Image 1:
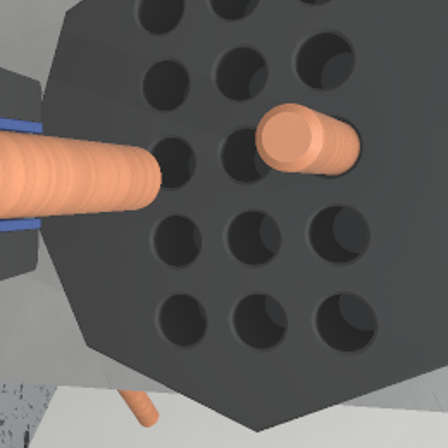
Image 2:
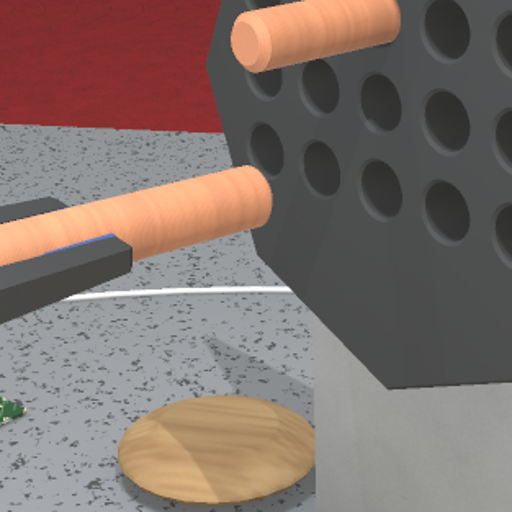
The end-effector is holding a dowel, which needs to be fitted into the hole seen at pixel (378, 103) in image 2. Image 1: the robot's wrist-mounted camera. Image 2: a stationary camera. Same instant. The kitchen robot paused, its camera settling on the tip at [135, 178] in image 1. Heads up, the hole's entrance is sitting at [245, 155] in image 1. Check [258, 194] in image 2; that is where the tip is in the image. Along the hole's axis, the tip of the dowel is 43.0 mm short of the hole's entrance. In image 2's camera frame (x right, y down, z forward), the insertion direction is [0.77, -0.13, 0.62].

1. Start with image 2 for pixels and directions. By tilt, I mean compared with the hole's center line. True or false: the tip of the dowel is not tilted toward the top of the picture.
True
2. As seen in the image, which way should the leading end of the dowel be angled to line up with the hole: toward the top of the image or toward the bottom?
top
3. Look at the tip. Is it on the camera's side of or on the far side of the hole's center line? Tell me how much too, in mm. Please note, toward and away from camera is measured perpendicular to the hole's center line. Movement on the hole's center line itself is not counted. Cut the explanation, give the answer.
Camera's side, 0.8 mm
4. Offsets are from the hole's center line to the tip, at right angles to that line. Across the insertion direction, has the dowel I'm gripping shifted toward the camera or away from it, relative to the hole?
It has shifted toward the camera.
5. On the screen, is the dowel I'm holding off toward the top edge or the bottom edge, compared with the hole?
bottom
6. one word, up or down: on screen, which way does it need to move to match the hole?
up
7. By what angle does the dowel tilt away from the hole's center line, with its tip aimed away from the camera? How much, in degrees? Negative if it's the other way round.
+1
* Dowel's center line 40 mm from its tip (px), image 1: [36, 175]
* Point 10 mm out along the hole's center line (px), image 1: [232, 153]
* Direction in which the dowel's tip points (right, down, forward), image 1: [0.45, 0.01, 0.89]
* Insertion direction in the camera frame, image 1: [0.48, 0.01, 0.88]
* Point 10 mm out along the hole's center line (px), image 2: [348, 111]
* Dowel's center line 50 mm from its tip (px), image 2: [67, 243]
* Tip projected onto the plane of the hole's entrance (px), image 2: [395, 153]
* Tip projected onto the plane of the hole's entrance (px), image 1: [206, 179]
